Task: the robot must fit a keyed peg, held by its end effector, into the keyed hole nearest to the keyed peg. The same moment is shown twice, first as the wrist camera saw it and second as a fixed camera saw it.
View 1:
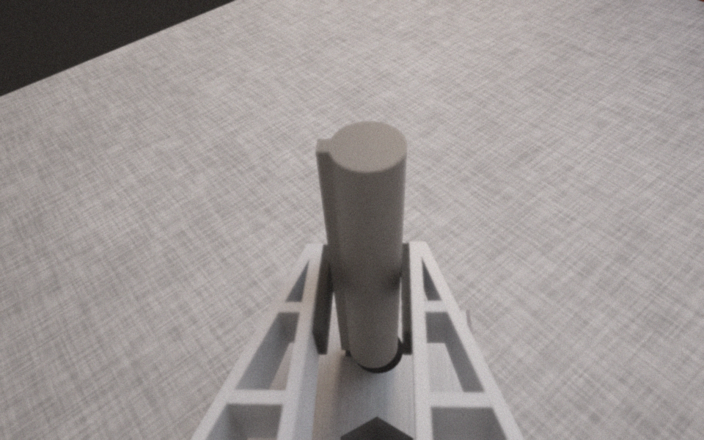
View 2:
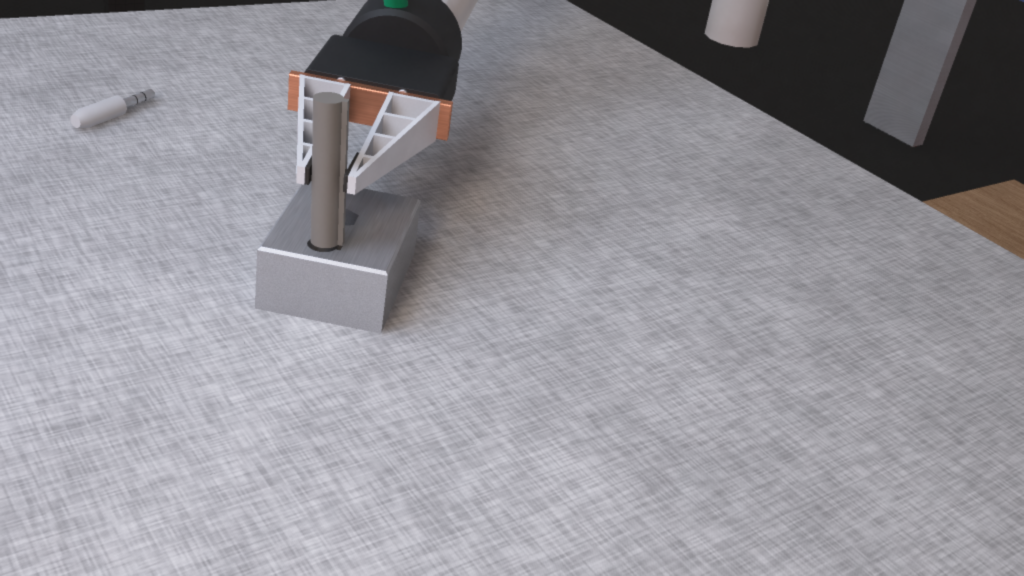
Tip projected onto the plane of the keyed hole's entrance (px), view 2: (324, 245)
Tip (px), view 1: (373, 345)
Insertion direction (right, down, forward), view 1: [0.09, 0.66, 0.74]
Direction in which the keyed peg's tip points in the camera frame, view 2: [-0.11, 0.85, 0.51]
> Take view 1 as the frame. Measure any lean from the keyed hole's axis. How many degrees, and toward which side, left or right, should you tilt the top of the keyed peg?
3 degrees, left
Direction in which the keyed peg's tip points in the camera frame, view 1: [0.04, 0.66, 0.75]
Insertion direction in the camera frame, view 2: [-0.15, 0.84, 0.52]
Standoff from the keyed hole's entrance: 2.3 mm
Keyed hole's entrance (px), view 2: (322, 244)
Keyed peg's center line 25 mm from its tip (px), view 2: (326, 196)
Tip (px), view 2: (325, 241)
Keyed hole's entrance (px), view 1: (378, 349)
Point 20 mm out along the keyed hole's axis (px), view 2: (325, 209)
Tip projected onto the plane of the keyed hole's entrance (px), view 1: (373, 349)
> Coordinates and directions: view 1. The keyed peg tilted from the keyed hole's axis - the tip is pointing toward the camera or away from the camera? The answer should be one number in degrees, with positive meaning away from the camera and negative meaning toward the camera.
0
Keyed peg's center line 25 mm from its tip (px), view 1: (372, 299)
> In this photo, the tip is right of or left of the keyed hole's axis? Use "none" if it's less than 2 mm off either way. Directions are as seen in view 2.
none
